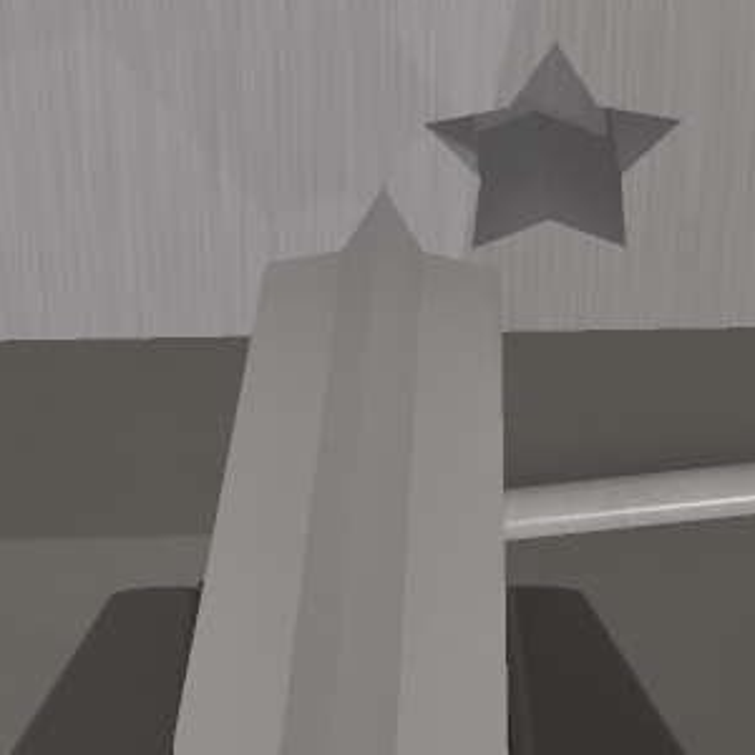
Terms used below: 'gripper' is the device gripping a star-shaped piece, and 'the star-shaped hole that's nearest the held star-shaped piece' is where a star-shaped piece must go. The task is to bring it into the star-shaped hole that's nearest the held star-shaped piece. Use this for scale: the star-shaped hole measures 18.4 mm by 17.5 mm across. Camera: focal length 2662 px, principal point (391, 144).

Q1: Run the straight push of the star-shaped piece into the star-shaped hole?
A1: Not yet. Tilt the star-shaped piece's back end 2.2 degrees to the right and 11.2 degrees away from the viewer, pivoting on its tip. Shift the star-shaped piece 12.4 mm to the right. Then guide it straight in.
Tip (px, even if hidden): (382, 296)
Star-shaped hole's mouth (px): (551, 157)
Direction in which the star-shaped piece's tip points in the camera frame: [0.03, -0.36, 0.93]
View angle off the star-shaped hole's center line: 32.5 degrees
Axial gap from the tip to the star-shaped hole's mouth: 16.1 mm
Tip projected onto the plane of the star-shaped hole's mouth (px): (378, 167)
